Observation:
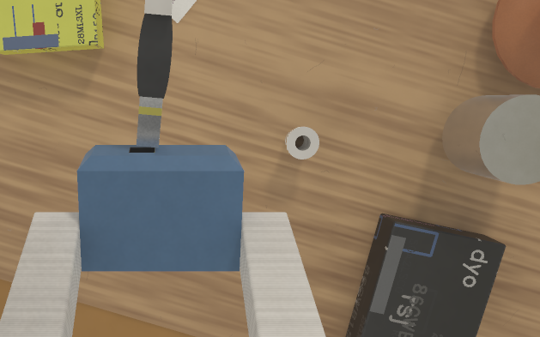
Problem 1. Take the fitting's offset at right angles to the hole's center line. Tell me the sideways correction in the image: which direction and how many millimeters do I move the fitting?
Left, 1.2 mm
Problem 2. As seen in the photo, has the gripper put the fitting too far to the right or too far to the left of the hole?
It has put it too far to the right.
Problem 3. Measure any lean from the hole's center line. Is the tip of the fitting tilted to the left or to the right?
The tip is tilted to the left.
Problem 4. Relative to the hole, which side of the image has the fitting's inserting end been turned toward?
Left
